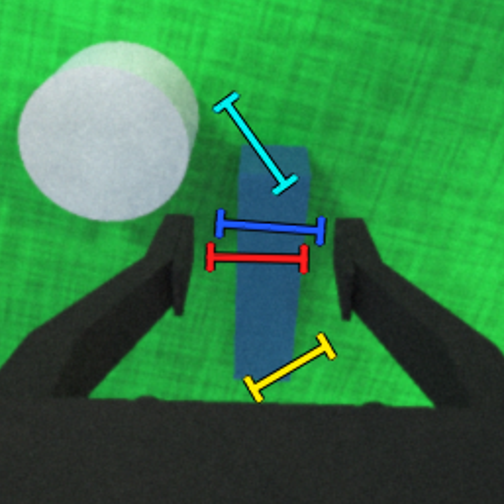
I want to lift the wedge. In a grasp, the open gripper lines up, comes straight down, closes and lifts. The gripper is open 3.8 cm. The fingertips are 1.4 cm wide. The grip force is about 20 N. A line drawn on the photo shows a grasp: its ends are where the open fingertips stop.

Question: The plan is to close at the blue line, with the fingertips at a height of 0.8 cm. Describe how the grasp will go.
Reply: It's held firmly, and lifts cleanly.
